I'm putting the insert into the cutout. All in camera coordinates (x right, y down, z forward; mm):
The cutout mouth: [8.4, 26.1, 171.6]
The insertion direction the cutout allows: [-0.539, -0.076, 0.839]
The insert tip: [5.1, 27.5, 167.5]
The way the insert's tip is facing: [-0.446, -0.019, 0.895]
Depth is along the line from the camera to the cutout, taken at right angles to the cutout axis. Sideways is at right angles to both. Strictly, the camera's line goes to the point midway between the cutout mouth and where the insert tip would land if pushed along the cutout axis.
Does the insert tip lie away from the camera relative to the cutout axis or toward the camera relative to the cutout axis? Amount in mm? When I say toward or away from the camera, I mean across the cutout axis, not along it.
toward, 4.3 mm
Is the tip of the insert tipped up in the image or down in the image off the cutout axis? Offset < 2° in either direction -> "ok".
ok
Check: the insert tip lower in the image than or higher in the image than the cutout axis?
lower
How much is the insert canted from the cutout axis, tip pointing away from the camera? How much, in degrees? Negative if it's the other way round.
7
